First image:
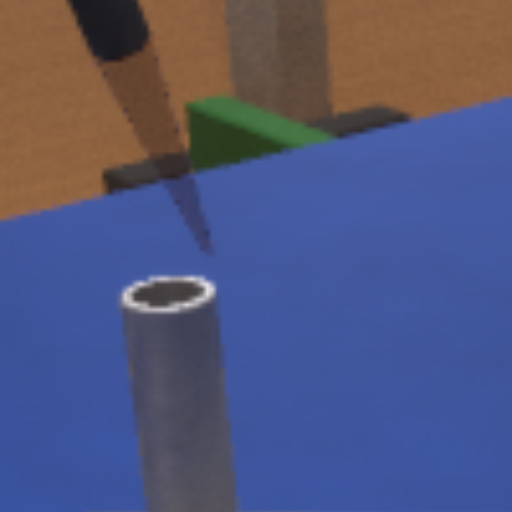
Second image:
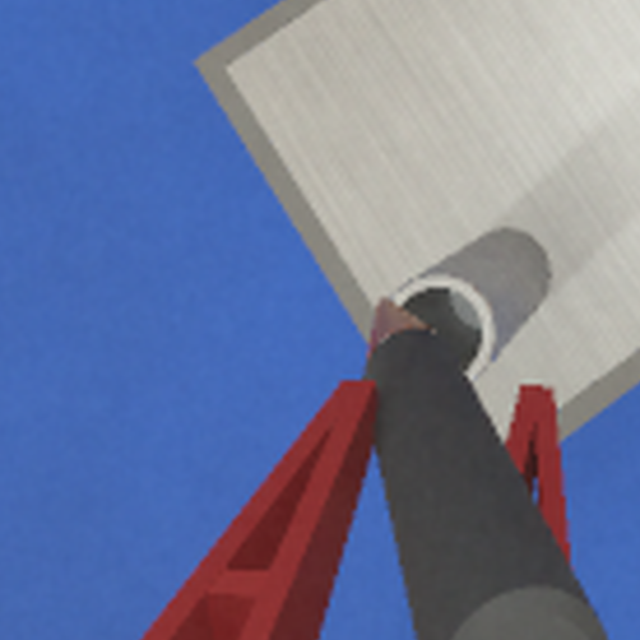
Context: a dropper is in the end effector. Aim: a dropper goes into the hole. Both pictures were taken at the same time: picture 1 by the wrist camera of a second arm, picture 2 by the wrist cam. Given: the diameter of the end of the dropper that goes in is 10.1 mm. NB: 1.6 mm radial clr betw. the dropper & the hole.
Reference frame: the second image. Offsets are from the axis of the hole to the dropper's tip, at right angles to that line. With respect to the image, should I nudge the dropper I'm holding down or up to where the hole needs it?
down
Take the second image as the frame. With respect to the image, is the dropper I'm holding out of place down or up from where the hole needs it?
up
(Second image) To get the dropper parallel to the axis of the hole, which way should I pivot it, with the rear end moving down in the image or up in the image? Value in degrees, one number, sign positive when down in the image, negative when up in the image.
-1.5
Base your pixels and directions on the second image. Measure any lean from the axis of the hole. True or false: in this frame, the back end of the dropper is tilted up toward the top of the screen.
False
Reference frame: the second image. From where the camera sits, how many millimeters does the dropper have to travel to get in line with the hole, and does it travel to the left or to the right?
5.8 mm, to the right
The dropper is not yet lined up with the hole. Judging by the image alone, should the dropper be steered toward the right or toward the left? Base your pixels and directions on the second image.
Toward the right
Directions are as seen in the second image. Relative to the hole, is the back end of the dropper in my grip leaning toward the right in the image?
Yes
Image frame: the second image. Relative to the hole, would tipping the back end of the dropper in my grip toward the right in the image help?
No
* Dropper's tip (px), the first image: (208,250)
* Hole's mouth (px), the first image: (167,292)
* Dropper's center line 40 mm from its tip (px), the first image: (123,50)
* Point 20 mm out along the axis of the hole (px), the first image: (155,183)
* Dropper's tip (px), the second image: (384,304)
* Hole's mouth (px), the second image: (436,335)
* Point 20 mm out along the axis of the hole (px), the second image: (401,365)
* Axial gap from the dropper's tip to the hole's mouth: 7.2 mm
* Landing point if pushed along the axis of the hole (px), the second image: (397,296)
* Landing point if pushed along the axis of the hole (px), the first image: (212,289)
